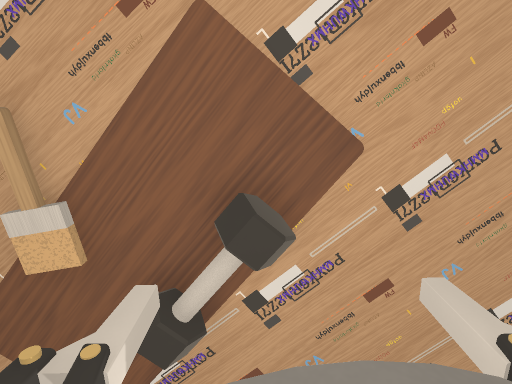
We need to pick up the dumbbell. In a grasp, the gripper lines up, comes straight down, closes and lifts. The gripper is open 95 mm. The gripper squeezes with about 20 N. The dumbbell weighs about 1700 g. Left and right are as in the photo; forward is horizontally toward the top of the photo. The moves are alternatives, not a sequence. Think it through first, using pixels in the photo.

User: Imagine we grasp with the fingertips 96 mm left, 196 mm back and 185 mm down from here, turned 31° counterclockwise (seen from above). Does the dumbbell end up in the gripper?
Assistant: Open fingertips: (148, 368) and (216, 330)
Their height above the table: 25 mm
Way in: clear.
The fingers overlap it by 22 mm from their tips.
They only catch its edge, so the first finger pushes it aside.
Answer: No.

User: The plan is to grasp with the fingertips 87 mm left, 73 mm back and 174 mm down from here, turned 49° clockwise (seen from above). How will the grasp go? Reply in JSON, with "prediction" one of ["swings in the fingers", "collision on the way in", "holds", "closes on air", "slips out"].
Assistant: Open fingertips: (144, 222) and (214, 287)
Their height above the table: 36 mm
Way in: a finger hits the dumbbell at (210, 292).
Answer: {"prediction": "collision on the way in"}
